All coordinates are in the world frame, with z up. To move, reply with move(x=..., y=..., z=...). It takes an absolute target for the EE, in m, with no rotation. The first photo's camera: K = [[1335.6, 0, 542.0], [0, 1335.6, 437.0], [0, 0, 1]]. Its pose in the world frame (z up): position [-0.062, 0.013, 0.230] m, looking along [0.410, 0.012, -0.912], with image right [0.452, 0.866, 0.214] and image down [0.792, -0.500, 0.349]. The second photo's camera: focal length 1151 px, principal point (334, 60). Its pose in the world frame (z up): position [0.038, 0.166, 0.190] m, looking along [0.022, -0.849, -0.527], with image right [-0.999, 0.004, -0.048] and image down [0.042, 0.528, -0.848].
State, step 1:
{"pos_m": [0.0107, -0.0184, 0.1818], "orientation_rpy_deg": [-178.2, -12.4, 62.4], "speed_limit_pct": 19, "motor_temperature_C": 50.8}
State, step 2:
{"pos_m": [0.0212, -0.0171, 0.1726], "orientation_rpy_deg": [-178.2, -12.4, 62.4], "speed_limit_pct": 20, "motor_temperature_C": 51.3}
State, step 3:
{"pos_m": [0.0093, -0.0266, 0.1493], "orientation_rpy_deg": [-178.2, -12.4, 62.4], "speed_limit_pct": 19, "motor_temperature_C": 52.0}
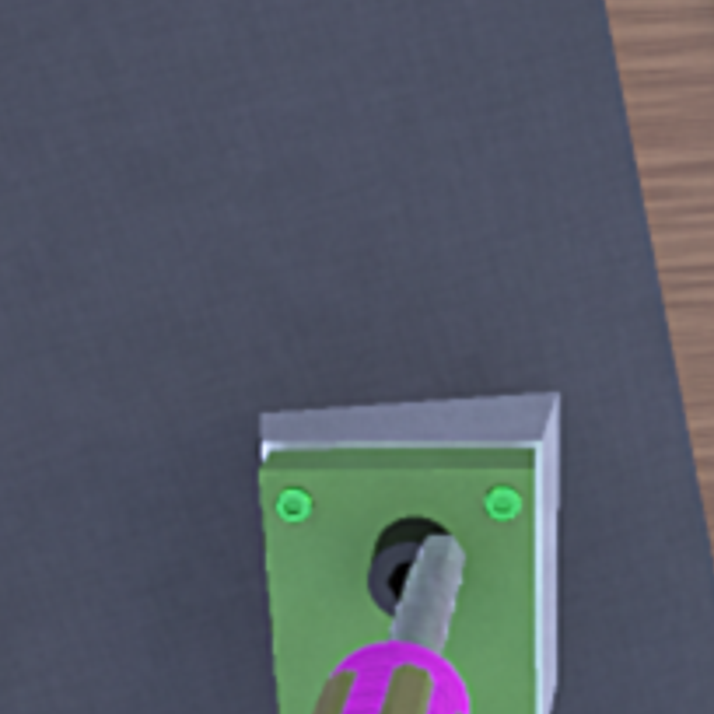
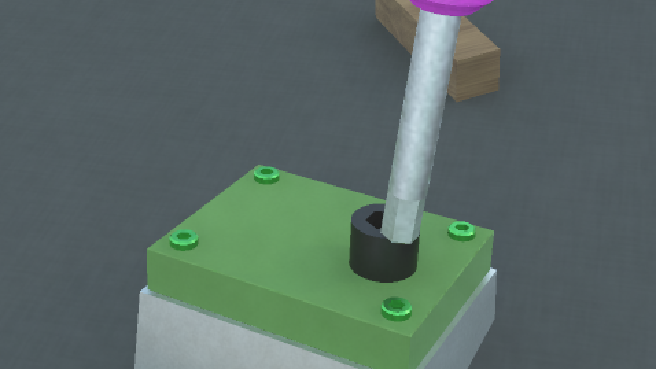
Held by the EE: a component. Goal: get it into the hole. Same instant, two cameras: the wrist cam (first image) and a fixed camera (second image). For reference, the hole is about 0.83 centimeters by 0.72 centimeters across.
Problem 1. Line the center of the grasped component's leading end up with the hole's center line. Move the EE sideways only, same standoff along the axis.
move(x=0.0116, y=-0.0333, z=0.1483)
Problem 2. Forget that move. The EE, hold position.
move(x=0.0093, y=-0.0266, z=0.1493)
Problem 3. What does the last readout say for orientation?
[-178.2, -12.4, 62.4]
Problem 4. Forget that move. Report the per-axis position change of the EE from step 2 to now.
[-0.0119, -0.0095, -0.0233]
